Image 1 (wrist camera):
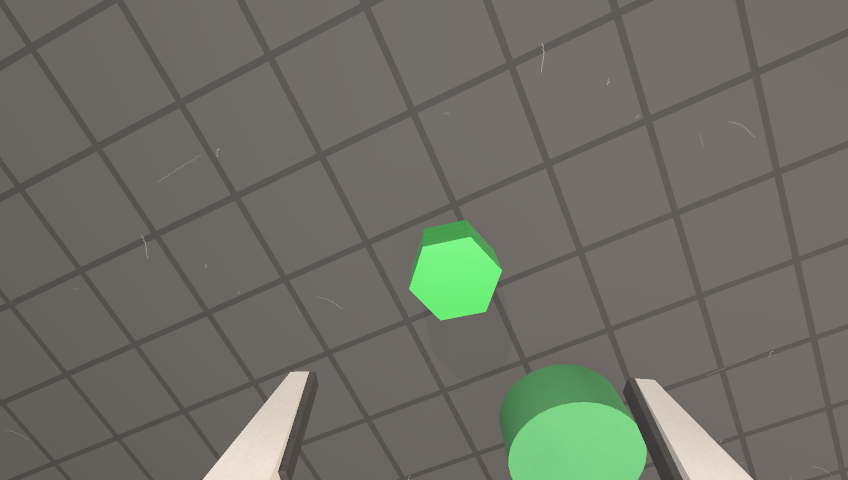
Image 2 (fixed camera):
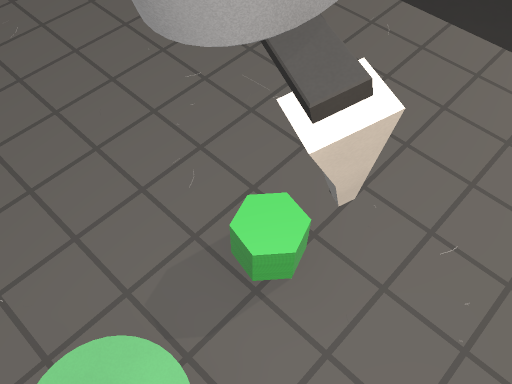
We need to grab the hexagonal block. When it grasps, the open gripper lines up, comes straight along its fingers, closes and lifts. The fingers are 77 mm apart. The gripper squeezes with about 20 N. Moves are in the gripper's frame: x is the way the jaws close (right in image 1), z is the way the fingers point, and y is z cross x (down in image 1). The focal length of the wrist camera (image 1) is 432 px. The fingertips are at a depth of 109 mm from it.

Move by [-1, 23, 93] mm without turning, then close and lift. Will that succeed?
Yes

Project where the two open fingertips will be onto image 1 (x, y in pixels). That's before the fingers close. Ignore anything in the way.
[368, 248] and [535, 251]

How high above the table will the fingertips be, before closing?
6 mm

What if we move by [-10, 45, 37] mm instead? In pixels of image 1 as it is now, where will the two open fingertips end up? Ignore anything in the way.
[328, 379] and [530, 383]

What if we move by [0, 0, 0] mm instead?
[316, 377] and [623, 384]
